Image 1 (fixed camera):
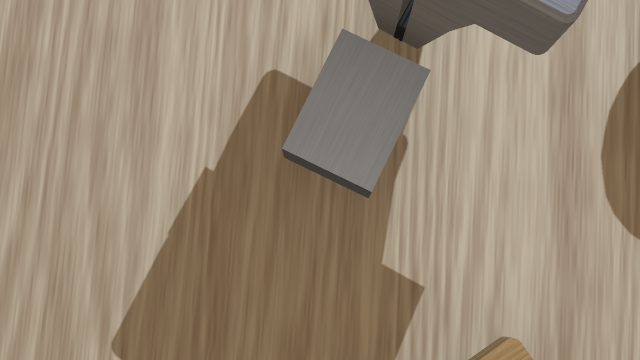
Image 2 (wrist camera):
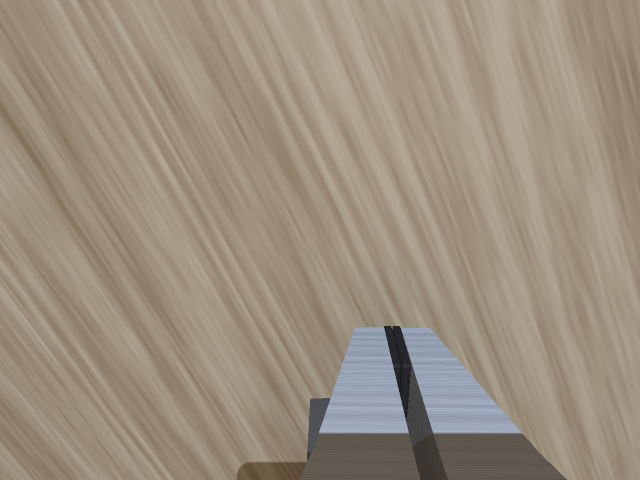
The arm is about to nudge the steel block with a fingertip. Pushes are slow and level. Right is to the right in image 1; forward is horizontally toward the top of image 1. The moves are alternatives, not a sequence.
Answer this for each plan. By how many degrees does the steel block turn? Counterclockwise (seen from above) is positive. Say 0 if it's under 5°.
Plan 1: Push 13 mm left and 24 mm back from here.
0
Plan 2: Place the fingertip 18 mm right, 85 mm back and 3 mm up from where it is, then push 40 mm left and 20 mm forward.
-28
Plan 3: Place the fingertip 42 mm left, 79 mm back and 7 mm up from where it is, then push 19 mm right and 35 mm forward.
0
